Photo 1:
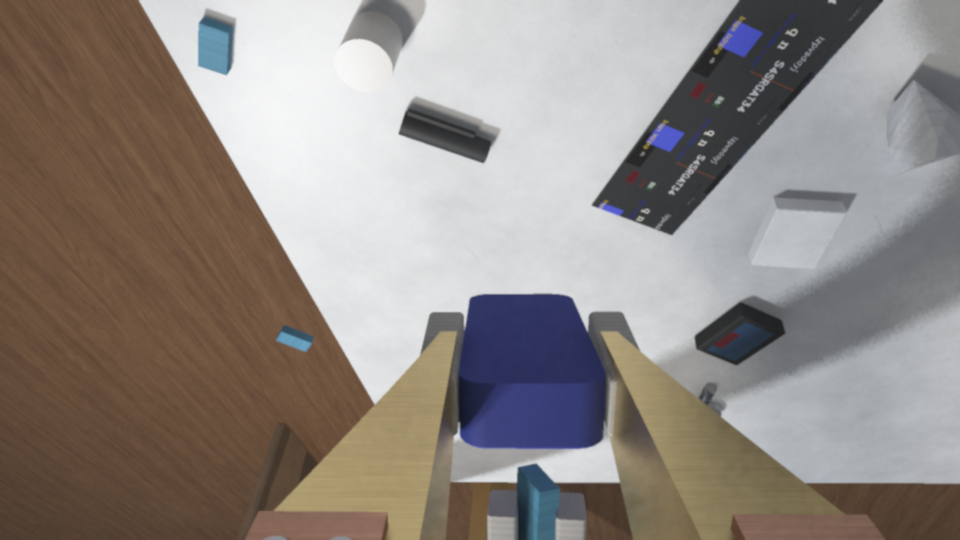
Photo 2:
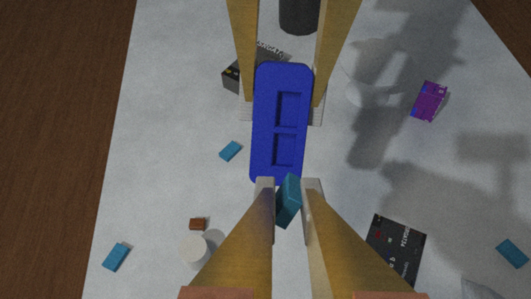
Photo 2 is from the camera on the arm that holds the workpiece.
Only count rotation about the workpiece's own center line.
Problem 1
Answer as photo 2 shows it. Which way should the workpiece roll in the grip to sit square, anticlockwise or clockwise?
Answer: anticlockwise
